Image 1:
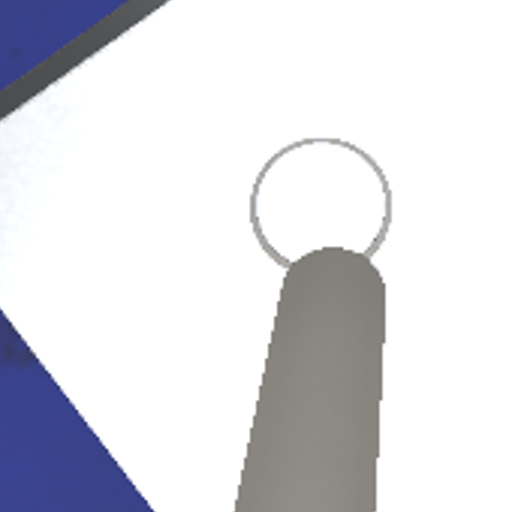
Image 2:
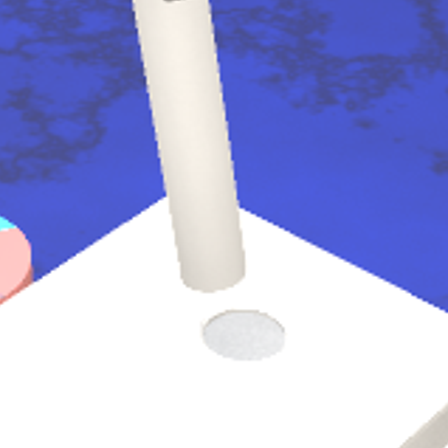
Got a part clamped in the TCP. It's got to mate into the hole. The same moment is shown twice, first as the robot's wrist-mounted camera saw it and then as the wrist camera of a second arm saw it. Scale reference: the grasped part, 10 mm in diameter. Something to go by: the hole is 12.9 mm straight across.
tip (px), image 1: (333, 296)
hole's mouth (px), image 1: (321, 208)
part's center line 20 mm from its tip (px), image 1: (321, 391)
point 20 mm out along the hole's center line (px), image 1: (326, 252)
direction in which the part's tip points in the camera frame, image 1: [0.07, -0.42, 0.90]
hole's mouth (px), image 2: (244, 330)
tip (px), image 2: (213, 272)
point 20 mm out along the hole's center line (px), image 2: (251, 227)
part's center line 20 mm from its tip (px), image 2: (195, 159)
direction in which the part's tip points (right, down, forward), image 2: [0.18, 0.81, 0.56]
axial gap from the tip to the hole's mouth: 13.3 mm
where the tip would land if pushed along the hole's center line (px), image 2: (210, 340)
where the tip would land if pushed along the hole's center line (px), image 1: (329, 264)
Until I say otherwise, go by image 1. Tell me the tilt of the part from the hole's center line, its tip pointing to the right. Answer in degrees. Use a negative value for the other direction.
5
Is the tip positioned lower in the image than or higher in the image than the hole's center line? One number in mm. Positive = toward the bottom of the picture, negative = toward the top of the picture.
5.7
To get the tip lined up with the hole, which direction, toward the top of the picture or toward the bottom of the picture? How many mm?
5.7 mm up
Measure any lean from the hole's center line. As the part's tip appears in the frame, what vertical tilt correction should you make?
Tip tilted down
